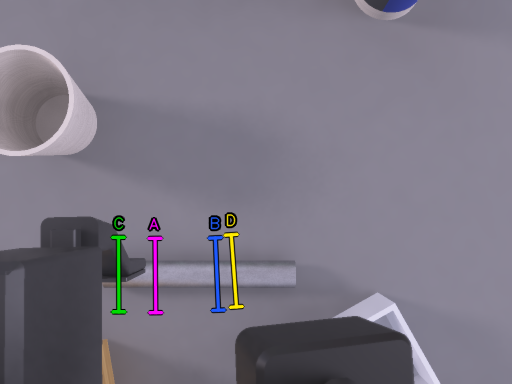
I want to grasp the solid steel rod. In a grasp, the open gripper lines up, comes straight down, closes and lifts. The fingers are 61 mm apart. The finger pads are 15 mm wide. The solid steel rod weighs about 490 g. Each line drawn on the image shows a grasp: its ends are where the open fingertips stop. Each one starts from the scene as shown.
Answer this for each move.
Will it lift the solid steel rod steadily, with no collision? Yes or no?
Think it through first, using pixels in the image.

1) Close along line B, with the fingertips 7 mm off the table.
Open fingertips: (215, 237) and (218, 310)
Way in: clear.
The fingers overlap it by 16 mm from their tips.
Width at the pads: 22 mm
Once gripped, the pads press on it head-on.
Weight: about 490 g
Center of mass: (200, 274), 13 mm horizontally from the middle of where it's gripped
The pads can hold that.
Answer: Yes

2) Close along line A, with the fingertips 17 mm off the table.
Open fingertips: (155, 238) and (155, 312)
Way in: clear.
The fingers overlap it by 6 mm from their tips.
They meet a corner or a slope.
That's too steep for friction to hold.
Answer: No

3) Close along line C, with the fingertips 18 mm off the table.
Open fingertips: (118, 237) and (118, 311)
Way in: clear.
The fingers overlap it by 5 mm from their tips.
They meet a corner or a slope.
That's too steep for friction to hold.
Answer: No
